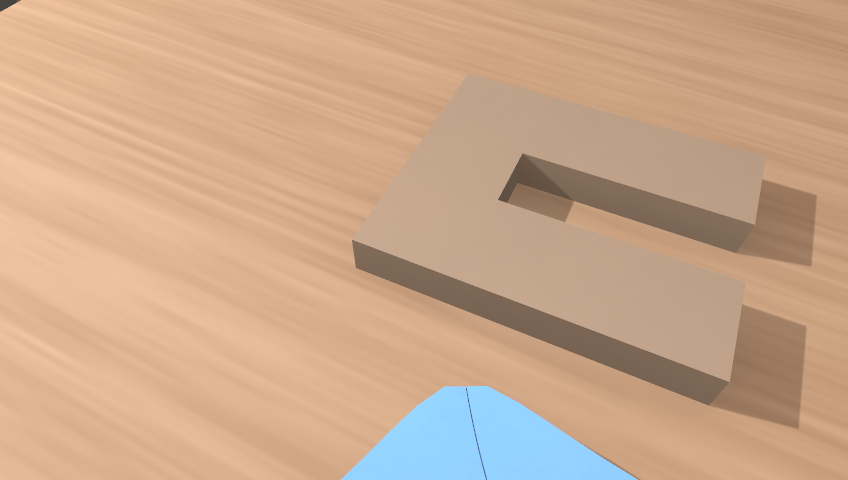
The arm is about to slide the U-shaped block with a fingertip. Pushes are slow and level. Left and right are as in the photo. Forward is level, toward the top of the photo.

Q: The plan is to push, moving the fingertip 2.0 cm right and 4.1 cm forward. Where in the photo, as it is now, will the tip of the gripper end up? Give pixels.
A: [536, 251]

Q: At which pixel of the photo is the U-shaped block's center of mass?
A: [556, 206]

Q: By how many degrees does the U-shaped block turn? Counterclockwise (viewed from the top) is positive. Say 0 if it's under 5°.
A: 0

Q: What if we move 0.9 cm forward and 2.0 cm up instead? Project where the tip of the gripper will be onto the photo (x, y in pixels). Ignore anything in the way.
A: [469, 315]
